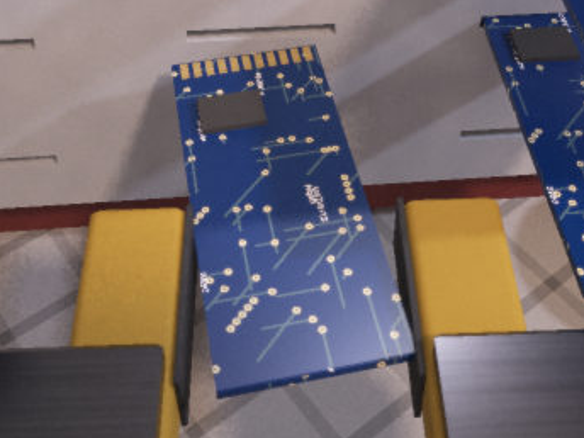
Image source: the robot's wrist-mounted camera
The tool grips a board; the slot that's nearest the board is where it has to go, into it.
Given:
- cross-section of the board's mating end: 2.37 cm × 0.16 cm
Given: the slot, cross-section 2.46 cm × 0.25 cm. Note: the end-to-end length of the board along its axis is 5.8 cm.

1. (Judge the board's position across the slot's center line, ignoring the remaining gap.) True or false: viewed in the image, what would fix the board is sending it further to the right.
True
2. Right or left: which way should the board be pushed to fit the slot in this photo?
It should be pushed to the right.
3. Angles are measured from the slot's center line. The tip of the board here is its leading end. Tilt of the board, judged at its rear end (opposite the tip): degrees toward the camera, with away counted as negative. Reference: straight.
3.4°
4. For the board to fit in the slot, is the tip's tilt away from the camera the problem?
Yes
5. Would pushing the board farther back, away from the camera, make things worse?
Yes
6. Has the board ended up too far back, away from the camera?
Yes
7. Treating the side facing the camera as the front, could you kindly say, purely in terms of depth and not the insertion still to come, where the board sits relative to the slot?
Behind it
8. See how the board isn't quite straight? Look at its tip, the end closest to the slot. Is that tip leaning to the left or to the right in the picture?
Left
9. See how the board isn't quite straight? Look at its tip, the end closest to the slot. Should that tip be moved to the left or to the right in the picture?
Right
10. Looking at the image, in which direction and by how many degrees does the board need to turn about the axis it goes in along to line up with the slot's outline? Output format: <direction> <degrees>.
clockwise 2.1
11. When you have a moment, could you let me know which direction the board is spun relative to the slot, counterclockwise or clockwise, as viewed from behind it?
Counterclockwise
